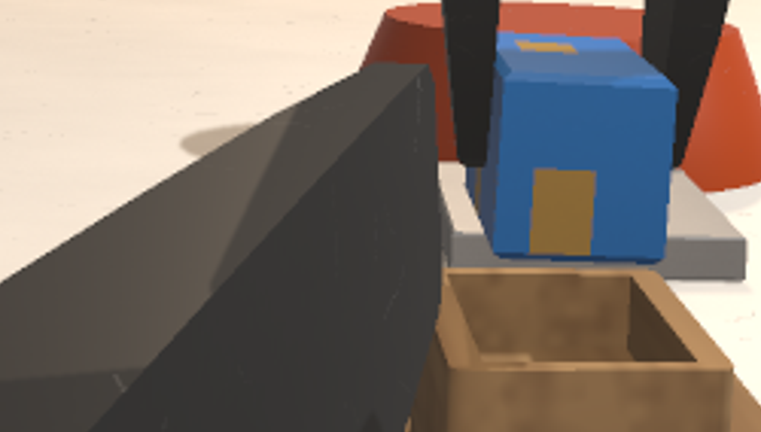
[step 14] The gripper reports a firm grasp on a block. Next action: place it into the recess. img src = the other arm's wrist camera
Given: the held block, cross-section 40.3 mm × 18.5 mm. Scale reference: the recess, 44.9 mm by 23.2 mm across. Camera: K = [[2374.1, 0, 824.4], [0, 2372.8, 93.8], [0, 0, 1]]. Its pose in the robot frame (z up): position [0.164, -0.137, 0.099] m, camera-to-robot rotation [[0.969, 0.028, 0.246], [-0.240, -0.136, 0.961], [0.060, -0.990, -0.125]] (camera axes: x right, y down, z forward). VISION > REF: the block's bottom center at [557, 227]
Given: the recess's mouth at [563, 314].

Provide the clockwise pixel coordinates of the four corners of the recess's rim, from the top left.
[445, 273], [630, 275], [698, 361], [482, 361]

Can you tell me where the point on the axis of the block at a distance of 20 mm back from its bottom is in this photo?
[569, 56]

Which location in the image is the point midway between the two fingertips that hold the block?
[563, 145]

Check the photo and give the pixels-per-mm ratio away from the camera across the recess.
1.9

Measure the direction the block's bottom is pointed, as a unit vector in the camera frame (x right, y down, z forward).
[-0.08, 0.99, 0.12]

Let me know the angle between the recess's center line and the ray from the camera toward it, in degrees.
77°

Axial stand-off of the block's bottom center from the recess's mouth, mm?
10 mm

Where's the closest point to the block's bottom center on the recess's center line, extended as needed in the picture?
[567, 227]

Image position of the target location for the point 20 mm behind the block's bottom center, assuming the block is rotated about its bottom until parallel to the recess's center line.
[565, 55]

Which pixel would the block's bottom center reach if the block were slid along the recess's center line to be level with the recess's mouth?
[553, 314]

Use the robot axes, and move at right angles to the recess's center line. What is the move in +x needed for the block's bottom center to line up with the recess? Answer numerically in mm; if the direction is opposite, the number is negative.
1

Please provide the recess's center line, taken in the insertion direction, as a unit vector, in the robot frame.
[0.00, 0.00, -1.00]

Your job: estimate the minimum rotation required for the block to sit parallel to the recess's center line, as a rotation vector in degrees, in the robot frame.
[0, -1, 0]

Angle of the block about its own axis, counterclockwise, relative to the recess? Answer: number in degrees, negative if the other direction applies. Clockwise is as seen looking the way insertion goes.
-1

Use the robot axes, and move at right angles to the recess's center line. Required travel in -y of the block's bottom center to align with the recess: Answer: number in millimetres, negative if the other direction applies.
0

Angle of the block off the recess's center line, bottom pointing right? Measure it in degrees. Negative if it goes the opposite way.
-1

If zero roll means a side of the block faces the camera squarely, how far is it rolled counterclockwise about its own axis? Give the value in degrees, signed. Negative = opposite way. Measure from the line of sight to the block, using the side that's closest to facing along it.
7

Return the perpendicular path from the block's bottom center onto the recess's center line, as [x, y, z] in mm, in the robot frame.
[1.1, 0.0, 0.0]
